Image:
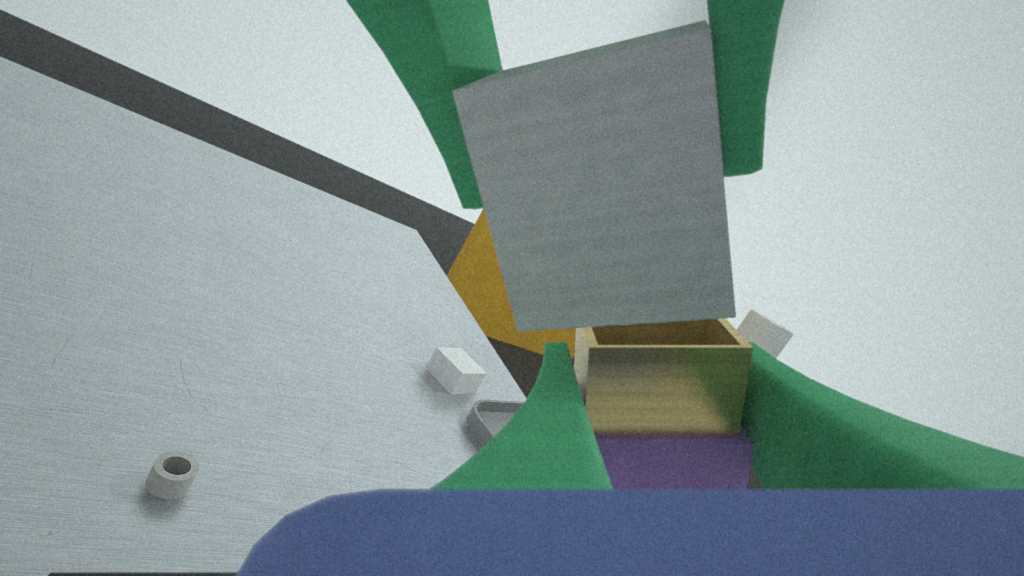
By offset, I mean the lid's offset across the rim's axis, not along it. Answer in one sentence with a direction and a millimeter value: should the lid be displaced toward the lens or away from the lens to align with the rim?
It should be displaced 9.4 mm away from the lens.
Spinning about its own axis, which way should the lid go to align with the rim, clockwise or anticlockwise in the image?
It should go anticlockwise.
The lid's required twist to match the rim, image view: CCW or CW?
CCW
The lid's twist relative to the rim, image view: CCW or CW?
CW
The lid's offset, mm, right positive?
-5.3 mm
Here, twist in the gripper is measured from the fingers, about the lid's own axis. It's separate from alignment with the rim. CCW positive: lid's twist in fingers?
+5°
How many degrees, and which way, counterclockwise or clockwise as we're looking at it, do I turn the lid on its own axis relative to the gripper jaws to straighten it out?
5 degrees clockwise
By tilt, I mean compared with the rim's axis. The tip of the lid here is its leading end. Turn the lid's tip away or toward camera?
toward
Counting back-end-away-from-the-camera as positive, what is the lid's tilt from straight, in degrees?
-8 degrees
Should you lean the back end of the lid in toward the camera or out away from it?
away
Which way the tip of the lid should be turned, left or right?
It should be turned to the left.
